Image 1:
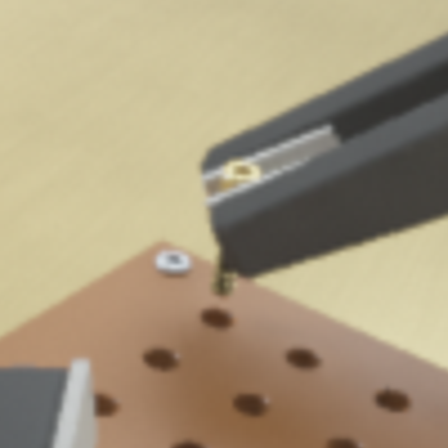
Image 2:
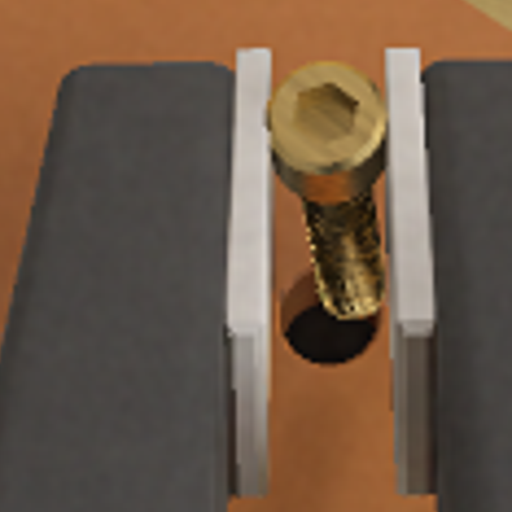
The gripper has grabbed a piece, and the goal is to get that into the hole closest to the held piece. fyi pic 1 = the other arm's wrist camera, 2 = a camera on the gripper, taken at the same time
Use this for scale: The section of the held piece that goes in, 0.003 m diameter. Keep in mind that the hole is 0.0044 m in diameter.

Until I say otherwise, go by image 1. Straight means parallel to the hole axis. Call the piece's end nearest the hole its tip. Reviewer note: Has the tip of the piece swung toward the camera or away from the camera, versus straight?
The tip has swung 3° away from the camera.
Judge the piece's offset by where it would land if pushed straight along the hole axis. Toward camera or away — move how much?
1.1 mm toward the camera.
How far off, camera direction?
1.1 mm too far from the camera.
